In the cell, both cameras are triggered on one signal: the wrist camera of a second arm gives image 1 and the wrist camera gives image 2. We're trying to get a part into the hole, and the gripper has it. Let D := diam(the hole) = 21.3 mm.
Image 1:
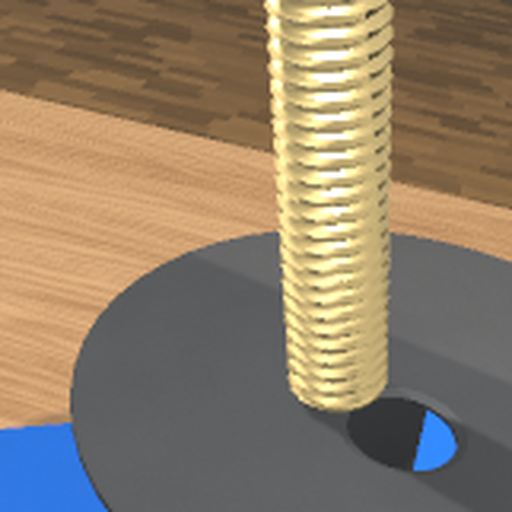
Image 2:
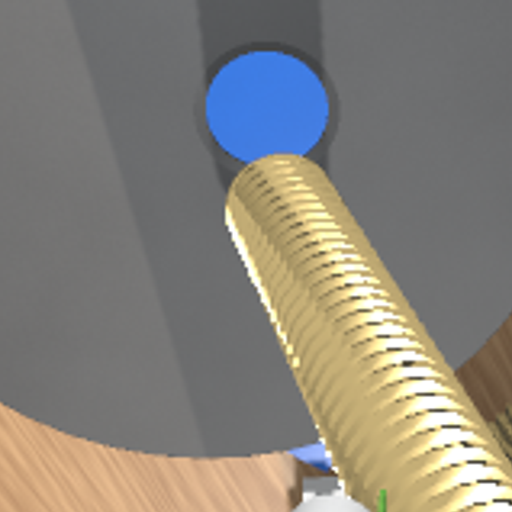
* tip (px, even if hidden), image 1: (338, 378)
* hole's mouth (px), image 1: (402, 428)
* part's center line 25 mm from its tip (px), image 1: (335, 278)
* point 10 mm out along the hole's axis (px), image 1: (411, 387)
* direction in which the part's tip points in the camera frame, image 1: [0.04, 0.82, 0.56]
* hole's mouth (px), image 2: (267, 112)
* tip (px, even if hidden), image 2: (278, 201)
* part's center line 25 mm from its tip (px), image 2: (313, 266)
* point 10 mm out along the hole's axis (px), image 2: (268, 131)
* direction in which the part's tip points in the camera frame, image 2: [-0.33, -0.47, 0.82]
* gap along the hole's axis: 3.9 mm
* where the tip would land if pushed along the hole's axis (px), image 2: (278, 193)
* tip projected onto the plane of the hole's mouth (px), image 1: (335, 393)
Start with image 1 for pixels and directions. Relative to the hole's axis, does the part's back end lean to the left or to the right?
left
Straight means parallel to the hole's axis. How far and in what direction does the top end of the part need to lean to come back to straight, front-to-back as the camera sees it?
9° away from the camera
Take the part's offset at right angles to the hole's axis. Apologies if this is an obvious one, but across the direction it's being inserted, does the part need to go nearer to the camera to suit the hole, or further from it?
nearer
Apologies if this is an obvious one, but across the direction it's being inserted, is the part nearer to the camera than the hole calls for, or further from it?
further
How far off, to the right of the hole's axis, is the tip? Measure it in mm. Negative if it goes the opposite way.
-14.1
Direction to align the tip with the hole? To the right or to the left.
right
